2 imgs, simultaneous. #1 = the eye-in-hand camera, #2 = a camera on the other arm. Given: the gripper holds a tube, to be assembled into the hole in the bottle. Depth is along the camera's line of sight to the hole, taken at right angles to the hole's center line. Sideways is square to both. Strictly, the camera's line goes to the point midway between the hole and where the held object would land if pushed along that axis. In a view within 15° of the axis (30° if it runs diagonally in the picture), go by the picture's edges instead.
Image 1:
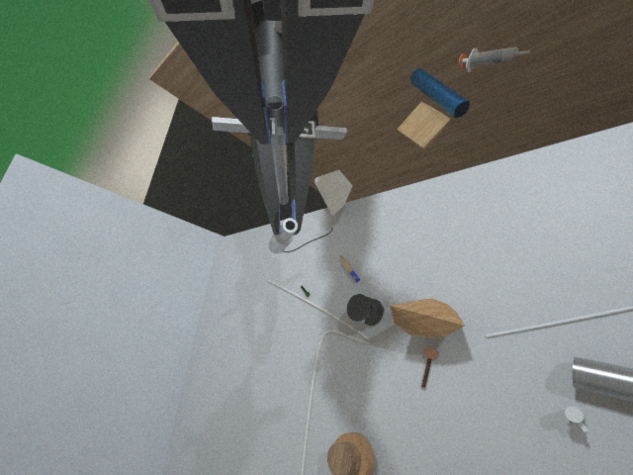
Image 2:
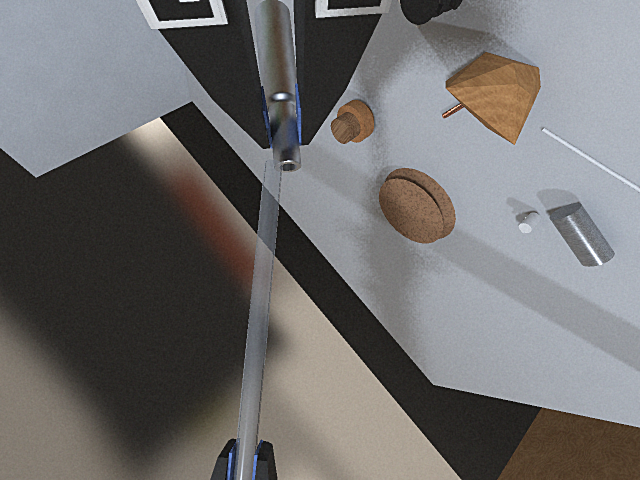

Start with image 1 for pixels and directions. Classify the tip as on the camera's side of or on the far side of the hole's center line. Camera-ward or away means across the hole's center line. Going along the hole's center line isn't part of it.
far side
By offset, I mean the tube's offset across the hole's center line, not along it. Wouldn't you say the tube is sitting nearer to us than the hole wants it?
No
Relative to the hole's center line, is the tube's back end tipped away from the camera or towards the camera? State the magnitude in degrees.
towards, 5 degrees
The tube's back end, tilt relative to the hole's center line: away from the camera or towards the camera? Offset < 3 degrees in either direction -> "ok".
towards
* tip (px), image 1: (283, 200)
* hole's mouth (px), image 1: (290, 225)
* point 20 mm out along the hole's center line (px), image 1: (294, 218)
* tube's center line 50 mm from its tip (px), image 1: (281, 176)
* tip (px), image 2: (273, 163)
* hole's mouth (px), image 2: (287, 167)
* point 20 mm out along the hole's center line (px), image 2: (292, 206)
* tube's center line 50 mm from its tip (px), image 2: (262, 283)
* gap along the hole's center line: 6.3 mm
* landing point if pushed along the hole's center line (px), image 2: (272, 149)
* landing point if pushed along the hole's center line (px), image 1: (282, 202)
